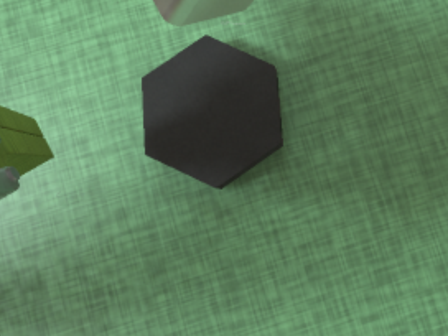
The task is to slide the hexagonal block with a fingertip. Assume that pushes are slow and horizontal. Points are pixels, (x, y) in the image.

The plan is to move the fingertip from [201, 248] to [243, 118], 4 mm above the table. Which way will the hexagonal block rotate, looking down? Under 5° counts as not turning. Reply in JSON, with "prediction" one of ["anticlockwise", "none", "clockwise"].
{"prediction": "anticlockwise"}
